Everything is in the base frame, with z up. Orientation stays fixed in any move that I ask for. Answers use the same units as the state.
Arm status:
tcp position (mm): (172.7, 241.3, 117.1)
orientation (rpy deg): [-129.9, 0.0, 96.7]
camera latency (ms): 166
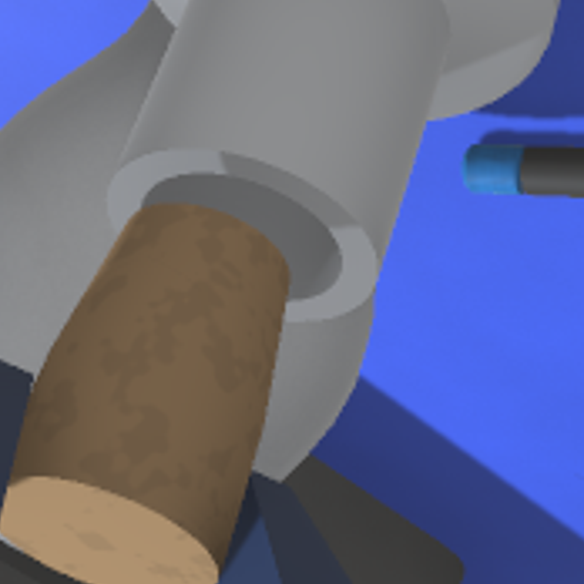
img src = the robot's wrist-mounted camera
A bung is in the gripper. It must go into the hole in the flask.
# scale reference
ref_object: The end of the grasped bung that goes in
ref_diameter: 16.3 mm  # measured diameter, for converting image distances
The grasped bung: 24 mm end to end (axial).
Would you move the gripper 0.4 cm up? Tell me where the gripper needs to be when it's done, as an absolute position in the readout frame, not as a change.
(172.7, 241.3, 121.1)
